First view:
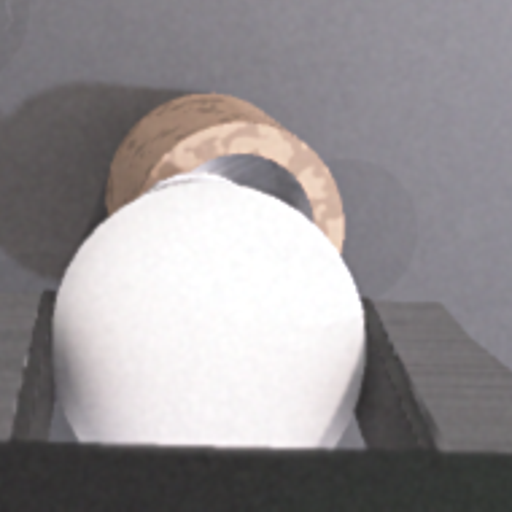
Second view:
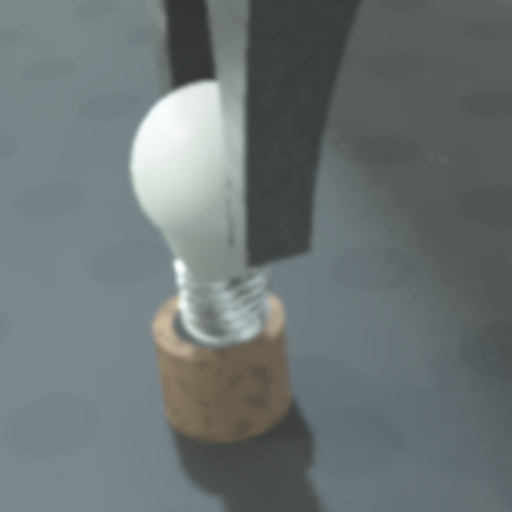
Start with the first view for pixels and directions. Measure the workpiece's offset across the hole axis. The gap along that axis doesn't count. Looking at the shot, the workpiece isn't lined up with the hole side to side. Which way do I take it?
Right
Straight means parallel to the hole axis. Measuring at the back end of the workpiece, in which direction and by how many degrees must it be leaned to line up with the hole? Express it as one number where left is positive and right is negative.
-10°
